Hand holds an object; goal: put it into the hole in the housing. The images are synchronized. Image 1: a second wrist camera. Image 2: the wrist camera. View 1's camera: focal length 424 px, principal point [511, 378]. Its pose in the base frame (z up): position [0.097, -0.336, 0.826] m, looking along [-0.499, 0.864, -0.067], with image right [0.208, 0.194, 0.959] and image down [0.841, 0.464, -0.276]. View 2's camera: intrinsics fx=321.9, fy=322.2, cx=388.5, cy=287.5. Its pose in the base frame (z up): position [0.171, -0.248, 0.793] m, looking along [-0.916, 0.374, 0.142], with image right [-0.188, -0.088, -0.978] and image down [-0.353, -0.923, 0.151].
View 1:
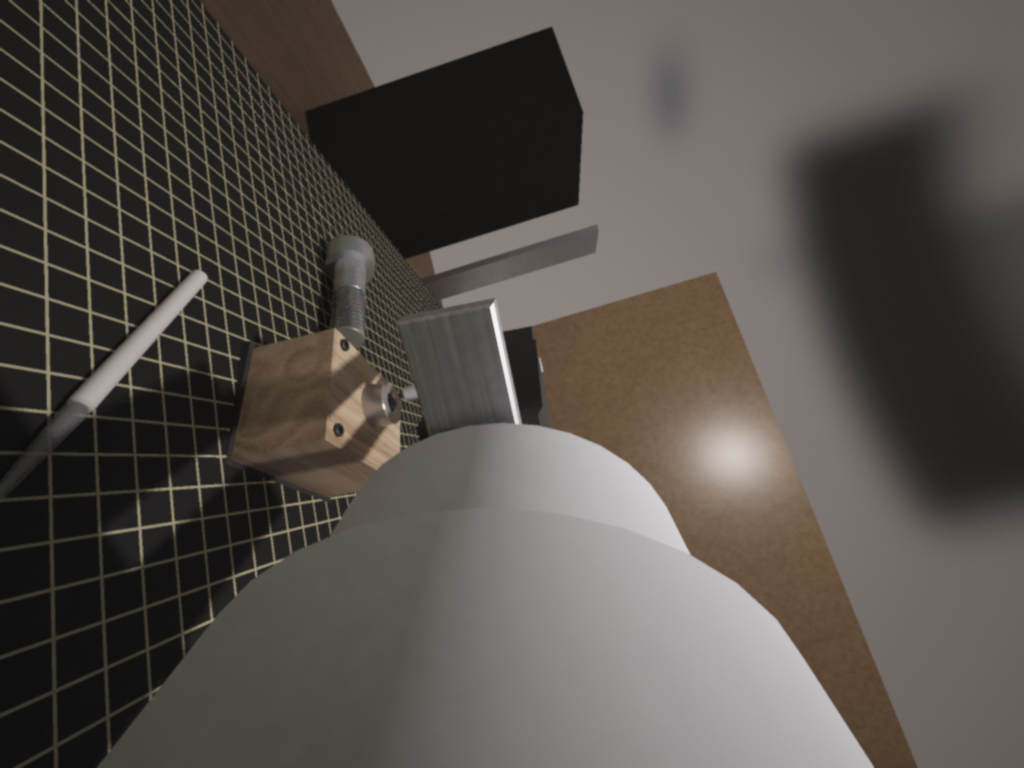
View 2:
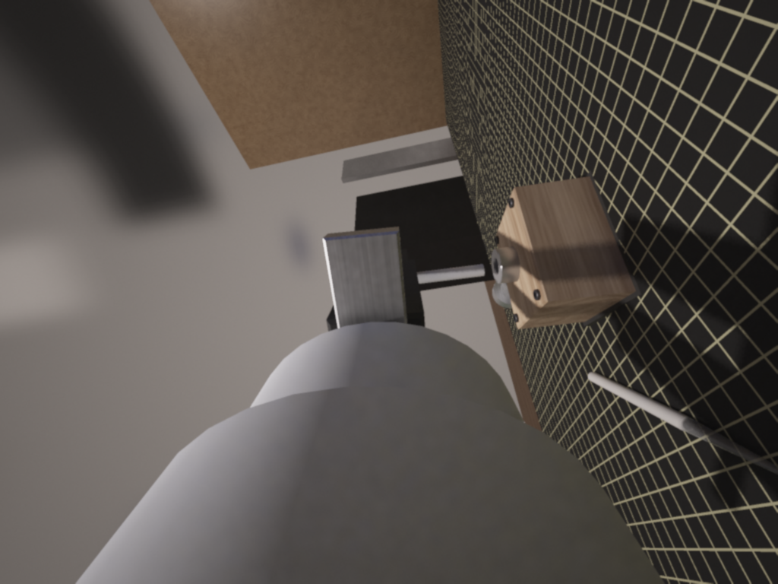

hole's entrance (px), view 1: [392, 402]
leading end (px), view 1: [406, 394]
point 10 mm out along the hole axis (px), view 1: [413, 397]
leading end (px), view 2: [483, 270]
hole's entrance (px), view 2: [496, 266]
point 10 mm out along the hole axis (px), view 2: [478, 268]
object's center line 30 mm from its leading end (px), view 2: [430, 276]
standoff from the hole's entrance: 7 mm
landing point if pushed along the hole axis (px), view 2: [495, 268]
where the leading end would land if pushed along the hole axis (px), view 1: [392, 397]
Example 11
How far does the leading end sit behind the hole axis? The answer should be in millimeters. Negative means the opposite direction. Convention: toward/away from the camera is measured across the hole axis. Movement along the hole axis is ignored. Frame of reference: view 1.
1
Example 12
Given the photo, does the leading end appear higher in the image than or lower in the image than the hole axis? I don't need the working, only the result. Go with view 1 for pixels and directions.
higher
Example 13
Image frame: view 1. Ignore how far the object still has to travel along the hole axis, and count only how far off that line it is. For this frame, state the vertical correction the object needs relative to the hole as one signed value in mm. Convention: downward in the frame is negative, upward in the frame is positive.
-2 mm
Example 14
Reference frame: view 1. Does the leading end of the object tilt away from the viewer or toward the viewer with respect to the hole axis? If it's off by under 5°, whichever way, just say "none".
none
